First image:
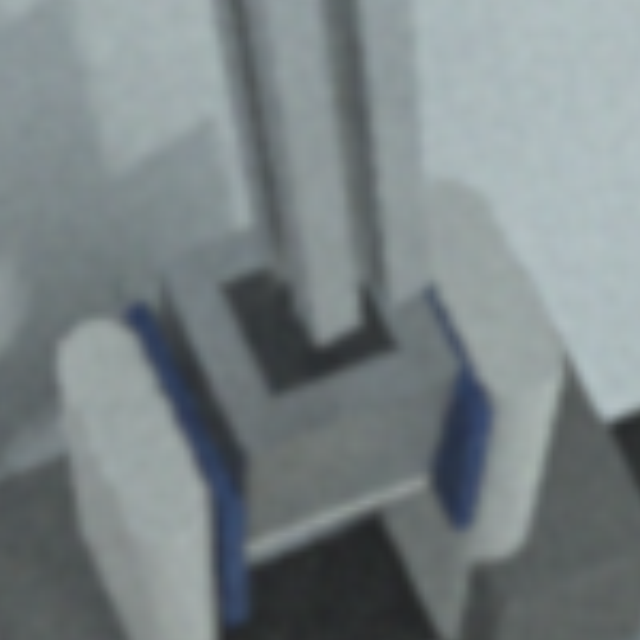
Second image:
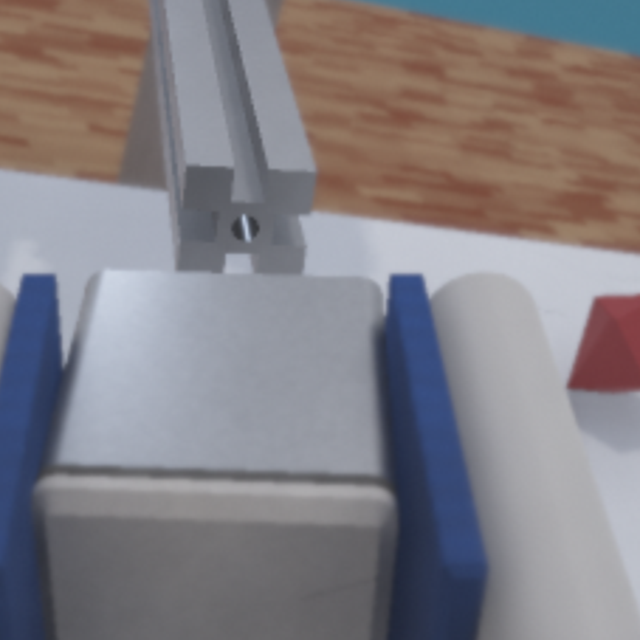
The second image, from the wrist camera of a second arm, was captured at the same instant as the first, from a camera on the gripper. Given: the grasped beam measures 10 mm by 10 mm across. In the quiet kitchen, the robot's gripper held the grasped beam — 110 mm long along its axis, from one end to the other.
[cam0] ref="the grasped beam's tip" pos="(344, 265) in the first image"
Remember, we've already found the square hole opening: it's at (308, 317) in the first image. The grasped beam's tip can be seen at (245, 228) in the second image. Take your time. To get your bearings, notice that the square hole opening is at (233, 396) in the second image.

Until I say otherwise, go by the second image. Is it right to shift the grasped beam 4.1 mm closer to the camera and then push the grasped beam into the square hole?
Not yet. That move goes the wrong way. Swing the grasped beam's tail end 7 degrees right and 2 degrees closer to the camera, pivoting on its tip. Turn it 5 degrees clockwise, as seen from its tail end. Shift the grasped beam 4.1 mm farther from the camera. Then guide it straight in.

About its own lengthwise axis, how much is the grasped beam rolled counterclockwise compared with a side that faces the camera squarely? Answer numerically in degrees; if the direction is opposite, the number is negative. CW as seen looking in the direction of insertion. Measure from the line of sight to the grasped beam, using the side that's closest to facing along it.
16
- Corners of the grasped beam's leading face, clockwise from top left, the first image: (257, 247), (369, 186), (432, 284), (318, 345)
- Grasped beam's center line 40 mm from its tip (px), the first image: (310, 12)
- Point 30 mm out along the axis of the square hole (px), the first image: (334, 143)
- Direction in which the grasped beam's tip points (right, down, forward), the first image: [0.23, 0.31, 0.92]
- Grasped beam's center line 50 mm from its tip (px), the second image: (204, 16)
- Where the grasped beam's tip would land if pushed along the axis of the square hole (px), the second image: (234, 347)
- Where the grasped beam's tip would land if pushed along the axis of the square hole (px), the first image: (328, 357)
